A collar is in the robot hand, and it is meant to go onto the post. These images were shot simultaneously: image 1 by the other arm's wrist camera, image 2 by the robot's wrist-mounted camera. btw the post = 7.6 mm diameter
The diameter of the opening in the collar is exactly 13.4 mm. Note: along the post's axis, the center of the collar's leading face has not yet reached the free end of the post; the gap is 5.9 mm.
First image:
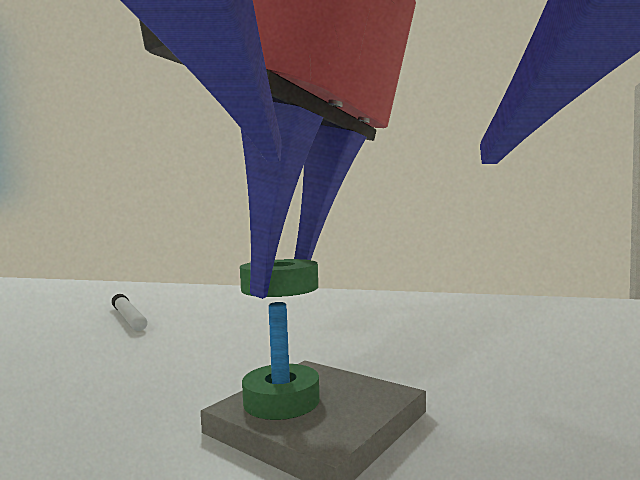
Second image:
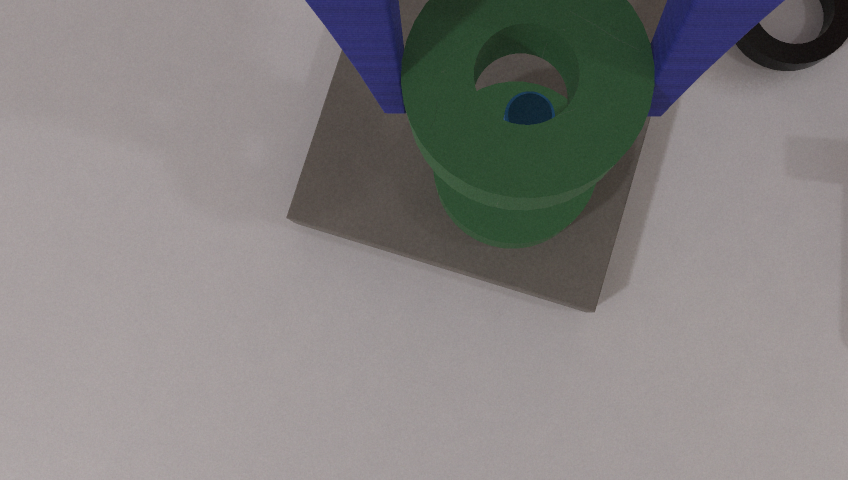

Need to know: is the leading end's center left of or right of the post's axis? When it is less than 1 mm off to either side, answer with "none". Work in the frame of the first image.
Right

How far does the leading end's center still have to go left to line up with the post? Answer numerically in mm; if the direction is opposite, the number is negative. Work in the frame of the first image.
+1.4

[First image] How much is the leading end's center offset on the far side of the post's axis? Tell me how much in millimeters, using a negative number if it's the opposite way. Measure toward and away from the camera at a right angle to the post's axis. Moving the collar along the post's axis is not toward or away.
+1.4
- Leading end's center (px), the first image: x=280, y=288
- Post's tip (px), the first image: x=277, y=303
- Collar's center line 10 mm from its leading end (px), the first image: x=279, y=265
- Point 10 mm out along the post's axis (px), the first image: x=276, y=279
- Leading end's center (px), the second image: x=520, y=98
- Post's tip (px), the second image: x=529, y=114
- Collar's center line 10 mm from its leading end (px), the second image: x=526, y=74
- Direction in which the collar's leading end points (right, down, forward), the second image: [0.06, 0.11, 0.99]
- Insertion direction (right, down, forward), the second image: [0.06, 0.11, 0.99]
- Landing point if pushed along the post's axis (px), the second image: x=517, y=110
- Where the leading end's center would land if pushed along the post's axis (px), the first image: x=280, y=302
